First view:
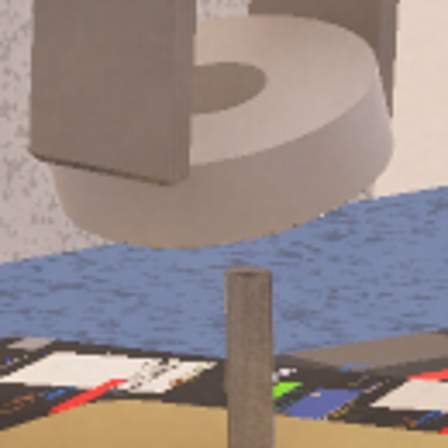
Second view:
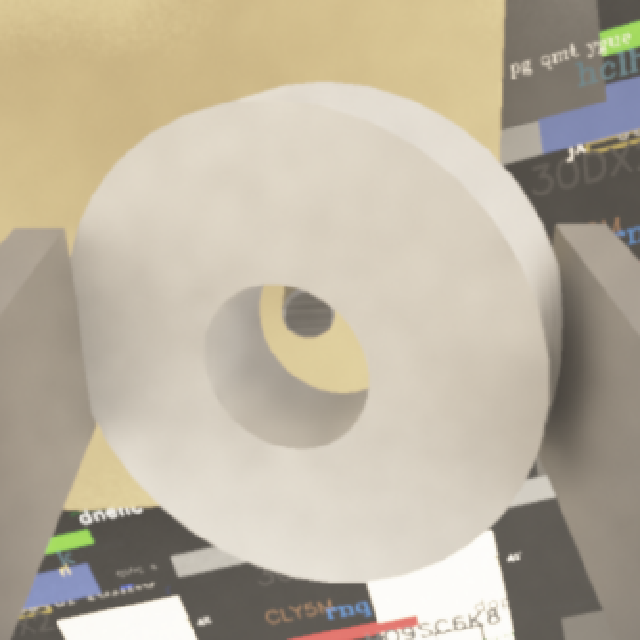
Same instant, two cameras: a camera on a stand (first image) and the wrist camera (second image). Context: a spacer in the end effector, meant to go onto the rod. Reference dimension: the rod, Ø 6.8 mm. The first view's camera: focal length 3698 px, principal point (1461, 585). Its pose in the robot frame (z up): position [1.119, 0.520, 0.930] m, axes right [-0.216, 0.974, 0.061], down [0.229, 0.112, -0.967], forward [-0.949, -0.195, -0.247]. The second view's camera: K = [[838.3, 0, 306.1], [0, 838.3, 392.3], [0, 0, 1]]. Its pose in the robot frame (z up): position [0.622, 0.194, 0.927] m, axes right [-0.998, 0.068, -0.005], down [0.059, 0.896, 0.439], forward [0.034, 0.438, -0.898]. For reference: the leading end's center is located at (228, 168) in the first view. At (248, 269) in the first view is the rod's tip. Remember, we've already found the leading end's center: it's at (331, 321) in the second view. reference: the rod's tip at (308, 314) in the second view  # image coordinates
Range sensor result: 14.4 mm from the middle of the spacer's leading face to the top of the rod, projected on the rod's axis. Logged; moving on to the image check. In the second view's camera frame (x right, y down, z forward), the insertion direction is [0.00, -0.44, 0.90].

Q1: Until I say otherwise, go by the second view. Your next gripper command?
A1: Tilt the spacer's rear end 21 deg right, pivoting on its leading end. Shift the spacer 5 mm to the far side. Then guide it straight on.
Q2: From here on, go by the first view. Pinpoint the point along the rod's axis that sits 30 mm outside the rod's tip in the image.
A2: (244, 67)
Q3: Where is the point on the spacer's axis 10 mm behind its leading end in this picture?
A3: (213, 108)
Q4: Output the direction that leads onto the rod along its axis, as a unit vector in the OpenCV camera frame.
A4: [-0.06, 0.97, 0.25]
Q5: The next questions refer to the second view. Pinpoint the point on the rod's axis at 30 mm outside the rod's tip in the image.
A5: (307, 429)
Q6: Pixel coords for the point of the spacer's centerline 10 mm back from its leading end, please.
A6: (296, 356)
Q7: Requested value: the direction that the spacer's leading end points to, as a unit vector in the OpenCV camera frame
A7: [0.36, -0.42, 0.83]
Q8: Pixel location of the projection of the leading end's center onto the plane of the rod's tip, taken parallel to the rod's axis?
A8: (328, 278)
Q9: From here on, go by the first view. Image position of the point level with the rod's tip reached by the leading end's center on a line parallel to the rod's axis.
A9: (230, 263)
